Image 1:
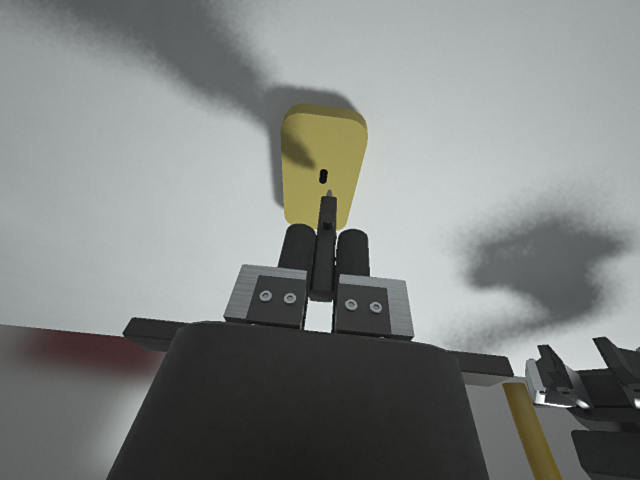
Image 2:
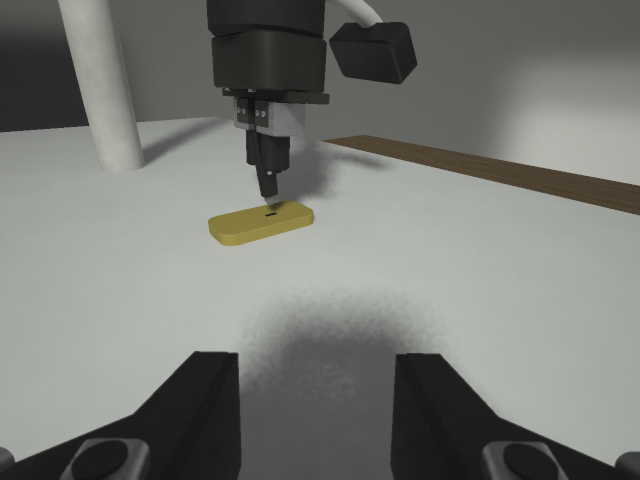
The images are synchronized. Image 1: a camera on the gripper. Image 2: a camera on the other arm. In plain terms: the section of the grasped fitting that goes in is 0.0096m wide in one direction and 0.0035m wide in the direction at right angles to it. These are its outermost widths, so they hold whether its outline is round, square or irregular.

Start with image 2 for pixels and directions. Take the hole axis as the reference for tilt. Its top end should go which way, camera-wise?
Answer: Away from the camera.

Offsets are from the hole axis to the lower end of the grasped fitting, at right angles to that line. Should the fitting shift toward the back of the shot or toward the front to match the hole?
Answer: Toward the back

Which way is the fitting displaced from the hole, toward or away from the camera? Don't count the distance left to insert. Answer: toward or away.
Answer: toward

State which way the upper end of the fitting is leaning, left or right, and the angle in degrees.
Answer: Left, 4 degrees
